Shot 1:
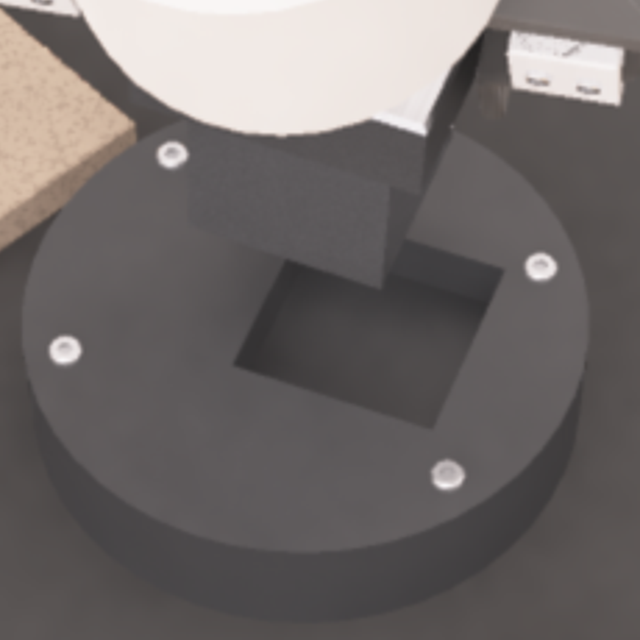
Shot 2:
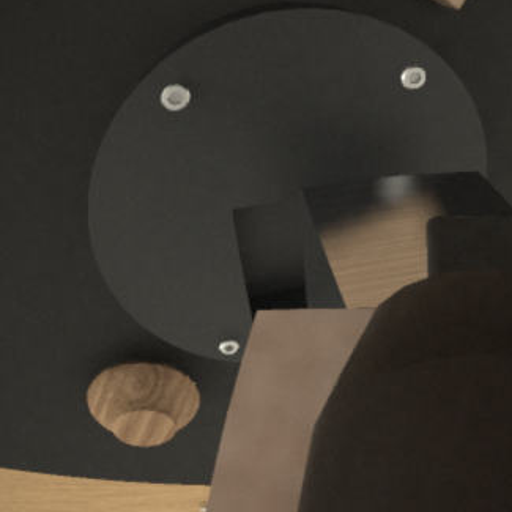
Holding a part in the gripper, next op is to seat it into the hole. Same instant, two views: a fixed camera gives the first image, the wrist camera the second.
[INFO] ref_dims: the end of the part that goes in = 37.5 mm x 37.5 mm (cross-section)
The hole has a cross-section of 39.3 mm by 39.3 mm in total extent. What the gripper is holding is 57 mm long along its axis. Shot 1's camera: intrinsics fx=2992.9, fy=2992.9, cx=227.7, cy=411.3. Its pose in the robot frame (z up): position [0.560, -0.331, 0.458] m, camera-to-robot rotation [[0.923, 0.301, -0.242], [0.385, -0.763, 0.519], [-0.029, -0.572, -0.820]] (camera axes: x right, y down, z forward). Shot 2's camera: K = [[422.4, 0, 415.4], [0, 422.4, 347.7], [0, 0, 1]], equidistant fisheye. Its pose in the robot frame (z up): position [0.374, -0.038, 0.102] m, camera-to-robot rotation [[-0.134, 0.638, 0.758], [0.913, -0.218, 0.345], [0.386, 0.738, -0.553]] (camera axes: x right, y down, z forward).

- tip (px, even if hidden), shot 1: x=320, y=184
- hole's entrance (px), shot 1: x=370, y=316
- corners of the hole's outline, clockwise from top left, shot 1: x=310, y=209, x=505, y=269, x=432, y=430, x=231, y=365
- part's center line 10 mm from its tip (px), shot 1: x=322, y=150
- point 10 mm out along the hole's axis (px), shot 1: x=370, y=284
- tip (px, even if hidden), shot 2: x=385, y=246
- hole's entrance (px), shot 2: x=314, y=259
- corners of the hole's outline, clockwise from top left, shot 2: x=232, y=209, x=389, y=187, x=378, y=298, x=253, y=324
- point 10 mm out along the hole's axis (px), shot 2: x=323, y=283
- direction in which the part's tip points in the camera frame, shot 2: [-0.38, -0.77, 0.52]
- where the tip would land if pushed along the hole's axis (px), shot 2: x=362, y=206
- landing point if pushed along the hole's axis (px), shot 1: x=321, y=244

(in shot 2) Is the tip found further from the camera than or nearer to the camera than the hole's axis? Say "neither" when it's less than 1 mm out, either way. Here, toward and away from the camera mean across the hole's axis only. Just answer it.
nearer

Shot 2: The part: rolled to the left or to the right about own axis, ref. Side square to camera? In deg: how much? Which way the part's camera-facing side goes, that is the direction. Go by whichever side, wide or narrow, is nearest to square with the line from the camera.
27° right

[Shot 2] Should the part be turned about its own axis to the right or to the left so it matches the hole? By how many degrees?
1° right

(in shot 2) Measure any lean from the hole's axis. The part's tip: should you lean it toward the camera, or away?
away

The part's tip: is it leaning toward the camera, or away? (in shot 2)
toward

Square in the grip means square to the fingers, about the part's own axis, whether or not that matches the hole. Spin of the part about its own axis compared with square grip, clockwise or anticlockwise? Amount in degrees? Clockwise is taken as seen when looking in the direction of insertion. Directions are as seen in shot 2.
7° clockwise

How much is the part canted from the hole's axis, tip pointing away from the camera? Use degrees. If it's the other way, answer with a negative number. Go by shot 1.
1
